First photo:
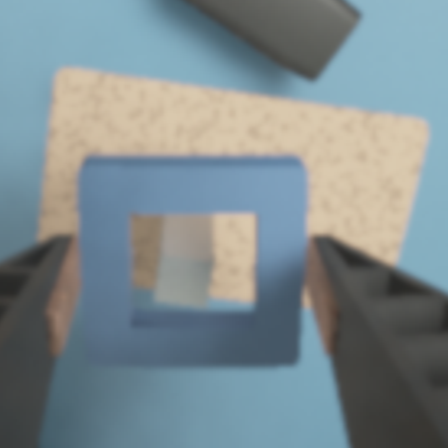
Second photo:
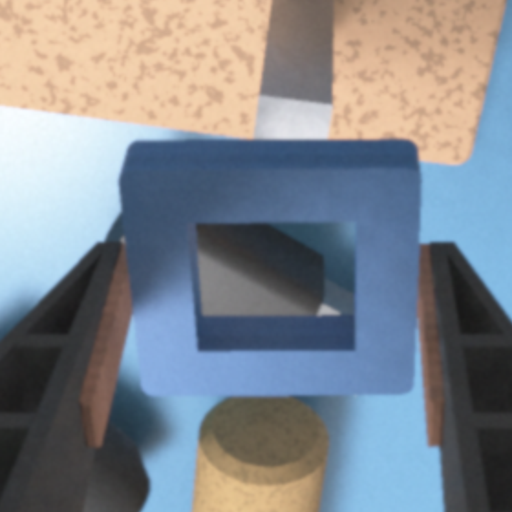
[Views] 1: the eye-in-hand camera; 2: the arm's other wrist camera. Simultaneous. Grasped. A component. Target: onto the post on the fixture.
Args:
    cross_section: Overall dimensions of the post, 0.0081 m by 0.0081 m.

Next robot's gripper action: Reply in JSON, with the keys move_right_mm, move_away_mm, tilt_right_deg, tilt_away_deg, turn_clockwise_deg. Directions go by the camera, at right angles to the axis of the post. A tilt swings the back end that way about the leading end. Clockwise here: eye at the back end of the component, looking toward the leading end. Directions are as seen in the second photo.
{"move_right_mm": 0.5, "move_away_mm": -9.4, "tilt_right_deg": 0, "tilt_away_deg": -3, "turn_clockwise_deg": 9}

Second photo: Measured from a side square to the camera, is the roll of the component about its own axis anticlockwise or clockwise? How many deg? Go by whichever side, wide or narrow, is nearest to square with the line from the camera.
5° anticlockwise

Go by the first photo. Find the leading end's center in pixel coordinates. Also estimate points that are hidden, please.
(193, 256)

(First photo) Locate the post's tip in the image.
(184, 281)

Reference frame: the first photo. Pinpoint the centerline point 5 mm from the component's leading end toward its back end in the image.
(192, 271)

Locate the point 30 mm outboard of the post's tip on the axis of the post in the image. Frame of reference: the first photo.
(180, 398)

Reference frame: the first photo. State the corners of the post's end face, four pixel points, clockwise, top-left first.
(161, 254), (215, 262), (206, 307), (154, 300)

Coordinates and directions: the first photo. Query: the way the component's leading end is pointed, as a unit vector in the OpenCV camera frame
[0.01, -0.17, 0.98]

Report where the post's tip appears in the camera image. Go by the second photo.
(291, 132)

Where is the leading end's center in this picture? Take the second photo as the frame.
(276, 254)

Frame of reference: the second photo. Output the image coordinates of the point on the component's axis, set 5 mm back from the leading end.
(274, 284)

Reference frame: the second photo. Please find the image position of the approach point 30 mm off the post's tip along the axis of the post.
(278, 298)

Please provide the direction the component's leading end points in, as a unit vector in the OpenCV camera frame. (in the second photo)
[-0.01, -0.49, 0.87]

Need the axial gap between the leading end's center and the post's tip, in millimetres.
9.7

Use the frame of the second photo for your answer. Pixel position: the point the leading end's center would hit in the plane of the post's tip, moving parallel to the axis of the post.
(280, 205)

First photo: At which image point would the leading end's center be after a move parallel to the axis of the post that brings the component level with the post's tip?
(193, 226)
